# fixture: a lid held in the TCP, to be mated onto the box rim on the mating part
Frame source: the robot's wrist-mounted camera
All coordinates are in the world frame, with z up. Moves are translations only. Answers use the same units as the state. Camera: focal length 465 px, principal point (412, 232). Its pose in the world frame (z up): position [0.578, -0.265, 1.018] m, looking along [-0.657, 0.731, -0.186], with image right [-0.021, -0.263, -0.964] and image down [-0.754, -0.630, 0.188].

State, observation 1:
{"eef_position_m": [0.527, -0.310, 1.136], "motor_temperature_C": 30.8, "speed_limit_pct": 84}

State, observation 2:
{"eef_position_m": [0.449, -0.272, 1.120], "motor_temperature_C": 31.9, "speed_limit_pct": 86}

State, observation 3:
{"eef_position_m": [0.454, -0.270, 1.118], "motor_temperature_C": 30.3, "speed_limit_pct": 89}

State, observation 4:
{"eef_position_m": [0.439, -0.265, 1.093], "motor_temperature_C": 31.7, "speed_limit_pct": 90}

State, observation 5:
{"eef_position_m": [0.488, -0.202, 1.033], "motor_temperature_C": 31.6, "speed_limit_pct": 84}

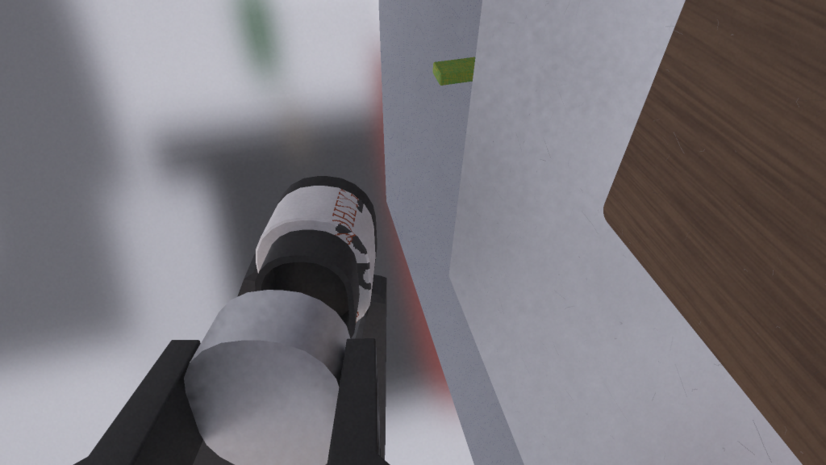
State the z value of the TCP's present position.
1.033
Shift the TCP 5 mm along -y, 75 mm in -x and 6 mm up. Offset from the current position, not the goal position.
[-0.075, -0.005, 0.006]
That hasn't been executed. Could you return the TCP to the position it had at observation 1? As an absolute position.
[0.527, -0.310, 1.136]
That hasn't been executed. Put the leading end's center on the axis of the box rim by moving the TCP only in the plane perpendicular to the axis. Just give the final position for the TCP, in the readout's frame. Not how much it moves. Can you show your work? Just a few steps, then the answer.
Now at [0.488, -0.202, 1.033]
Move by [-0.003, -0.001, 0.000]
x: 0.488 - 0.003 = 0.485
y: -0.202 - 0.001 = -0.203
z: 1.033 + 0.000 = 1.033
Answer: [0.485, -0.203, 1.033]
